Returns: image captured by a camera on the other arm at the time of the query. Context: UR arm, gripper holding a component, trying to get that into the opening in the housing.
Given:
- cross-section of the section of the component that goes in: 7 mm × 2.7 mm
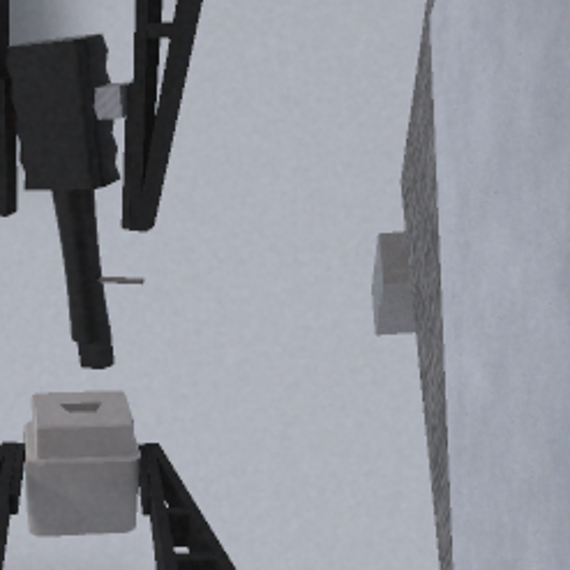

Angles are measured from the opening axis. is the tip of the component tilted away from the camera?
no
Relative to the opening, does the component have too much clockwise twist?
Yes.
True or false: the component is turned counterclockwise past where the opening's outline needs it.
False
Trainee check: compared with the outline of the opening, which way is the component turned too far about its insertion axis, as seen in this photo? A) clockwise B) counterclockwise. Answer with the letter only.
A
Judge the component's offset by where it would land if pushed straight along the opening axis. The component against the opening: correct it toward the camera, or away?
toward the camera
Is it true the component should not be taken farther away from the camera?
Yes
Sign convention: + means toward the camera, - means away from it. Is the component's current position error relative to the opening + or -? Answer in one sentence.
The error is -.
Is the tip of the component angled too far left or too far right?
Too far right
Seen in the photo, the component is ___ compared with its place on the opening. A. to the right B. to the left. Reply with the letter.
A
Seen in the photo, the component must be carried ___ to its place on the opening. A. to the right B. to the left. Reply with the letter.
B
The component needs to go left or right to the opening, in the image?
Left
